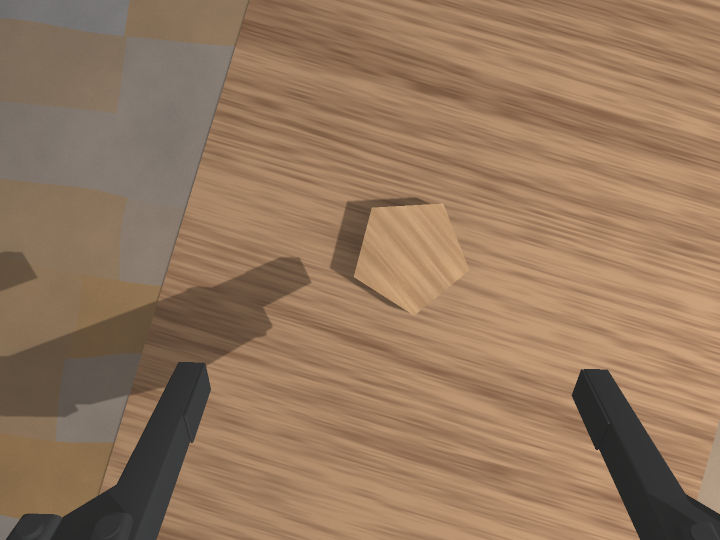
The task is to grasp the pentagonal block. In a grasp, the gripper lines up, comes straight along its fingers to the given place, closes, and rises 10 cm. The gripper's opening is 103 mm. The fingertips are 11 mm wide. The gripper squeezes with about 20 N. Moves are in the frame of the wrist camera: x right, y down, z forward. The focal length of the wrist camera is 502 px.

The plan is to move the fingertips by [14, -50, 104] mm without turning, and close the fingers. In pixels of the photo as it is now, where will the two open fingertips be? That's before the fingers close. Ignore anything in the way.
[301, 228] and [511, 231]

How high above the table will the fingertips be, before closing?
5 mm

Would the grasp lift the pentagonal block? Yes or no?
Yes

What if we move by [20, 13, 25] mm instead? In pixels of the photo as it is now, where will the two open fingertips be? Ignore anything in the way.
[291, 398] and [603, 403]

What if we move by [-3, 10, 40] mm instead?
[234, 380] and [520, 385]
